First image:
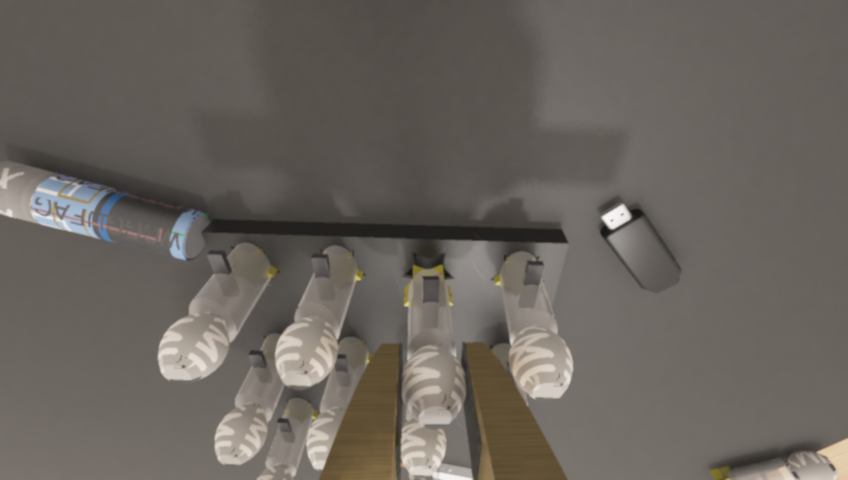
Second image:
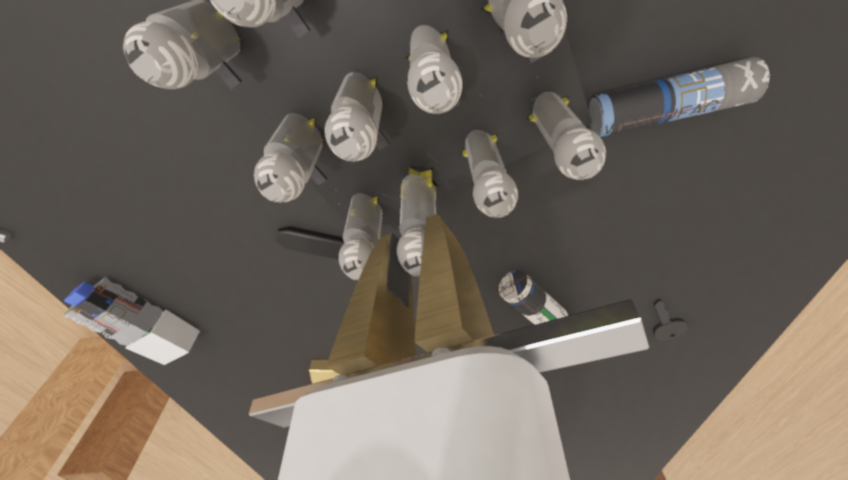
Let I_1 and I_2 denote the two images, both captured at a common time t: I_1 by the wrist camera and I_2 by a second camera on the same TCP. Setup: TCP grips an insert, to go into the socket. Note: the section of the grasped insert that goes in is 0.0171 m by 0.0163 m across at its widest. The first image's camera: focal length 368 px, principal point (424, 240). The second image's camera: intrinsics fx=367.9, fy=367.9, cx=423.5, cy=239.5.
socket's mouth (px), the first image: (428, 270)
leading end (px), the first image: (427, 280)
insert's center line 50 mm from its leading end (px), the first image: (434, 396)
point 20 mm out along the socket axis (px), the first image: (425, 309)
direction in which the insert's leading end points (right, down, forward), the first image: [-0.02, -0.48, 0.87]
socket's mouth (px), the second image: (421, 180)
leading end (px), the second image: (419, 180)
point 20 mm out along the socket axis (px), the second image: (421, 203)
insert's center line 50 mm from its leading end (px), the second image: (418, 258)
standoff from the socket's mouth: 3.2 mm
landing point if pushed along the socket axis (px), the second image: (418, 177)
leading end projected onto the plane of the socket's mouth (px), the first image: (427, 275)
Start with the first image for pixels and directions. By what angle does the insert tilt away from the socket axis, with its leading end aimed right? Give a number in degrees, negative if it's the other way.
-4
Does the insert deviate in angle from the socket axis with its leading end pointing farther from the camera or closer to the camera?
farther
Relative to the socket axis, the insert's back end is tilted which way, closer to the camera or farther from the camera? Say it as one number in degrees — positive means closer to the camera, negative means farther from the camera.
6
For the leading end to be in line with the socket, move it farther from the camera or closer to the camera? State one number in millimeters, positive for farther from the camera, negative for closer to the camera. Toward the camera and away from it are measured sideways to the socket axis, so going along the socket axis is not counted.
-2.1
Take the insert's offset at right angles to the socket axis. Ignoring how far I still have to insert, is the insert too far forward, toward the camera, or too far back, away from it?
It's too far back.
